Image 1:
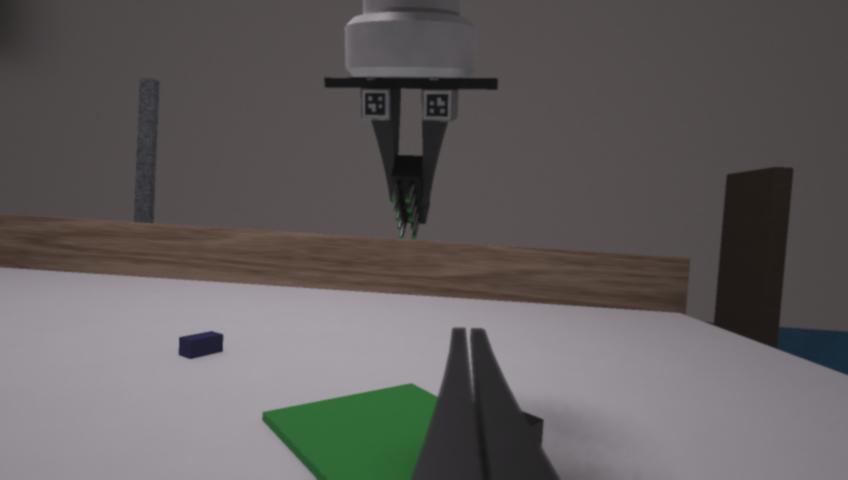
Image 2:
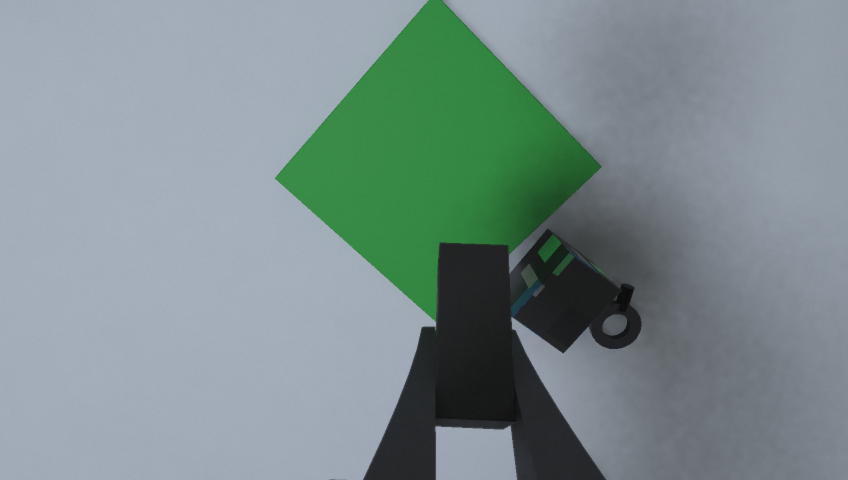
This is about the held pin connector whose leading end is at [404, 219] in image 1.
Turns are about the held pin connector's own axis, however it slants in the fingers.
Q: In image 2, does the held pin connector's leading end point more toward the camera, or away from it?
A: Away
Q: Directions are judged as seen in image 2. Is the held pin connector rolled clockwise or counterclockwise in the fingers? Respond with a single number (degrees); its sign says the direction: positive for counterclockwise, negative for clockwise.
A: -0.5
